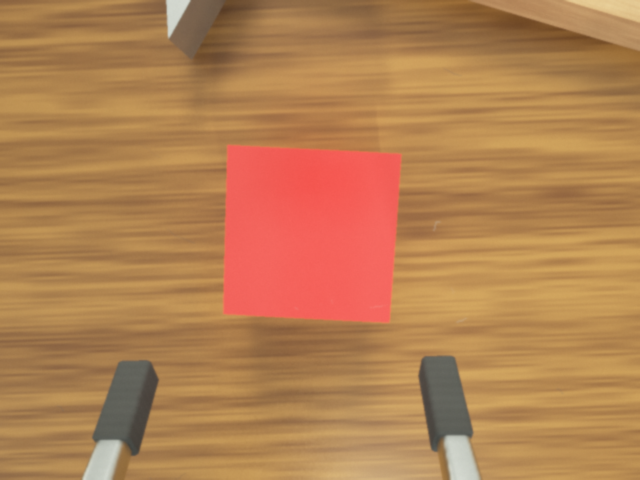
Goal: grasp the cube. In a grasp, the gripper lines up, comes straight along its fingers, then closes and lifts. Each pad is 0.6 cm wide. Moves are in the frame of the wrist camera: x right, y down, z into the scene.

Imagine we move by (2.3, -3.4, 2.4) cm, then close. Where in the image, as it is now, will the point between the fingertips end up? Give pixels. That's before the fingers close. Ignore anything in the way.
(370, 231)

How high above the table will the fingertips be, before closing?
3.2 cm

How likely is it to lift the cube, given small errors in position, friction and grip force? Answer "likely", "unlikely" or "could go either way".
unlikely
